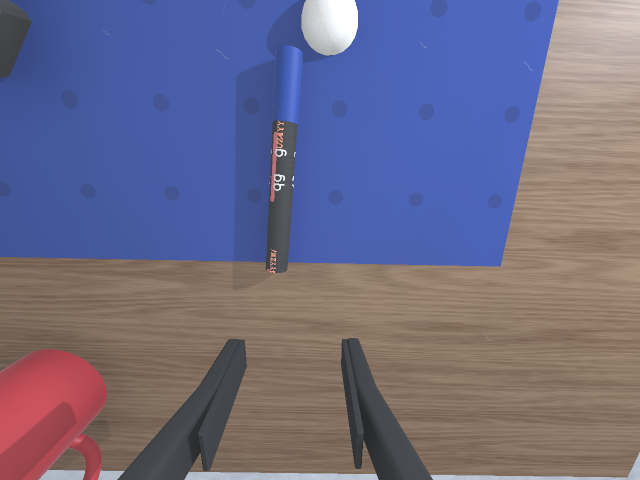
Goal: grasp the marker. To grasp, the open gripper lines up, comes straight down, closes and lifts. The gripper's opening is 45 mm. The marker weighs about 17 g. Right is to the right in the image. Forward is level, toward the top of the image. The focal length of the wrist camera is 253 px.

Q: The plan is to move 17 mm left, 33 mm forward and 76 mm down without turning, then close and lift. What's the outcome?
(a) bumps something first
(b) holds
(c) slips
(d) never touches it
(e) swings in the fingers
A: b

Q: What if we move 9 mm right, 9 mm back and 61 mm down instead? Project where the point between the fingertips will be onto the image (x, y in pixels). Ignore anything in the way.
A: (314, 304)

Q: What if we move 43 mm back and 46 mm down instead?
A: (300, 359)

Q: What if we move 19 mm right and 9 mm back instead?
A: (334, 368)

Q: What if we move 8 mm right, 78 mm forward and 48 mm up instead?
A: (302, 193)

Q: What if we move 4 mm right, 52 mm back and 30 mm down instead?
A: (306, 390)

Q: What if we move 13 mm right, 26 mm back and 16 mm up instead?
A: (322, 427)

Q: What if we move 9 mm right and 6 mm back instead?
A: (313, 362)
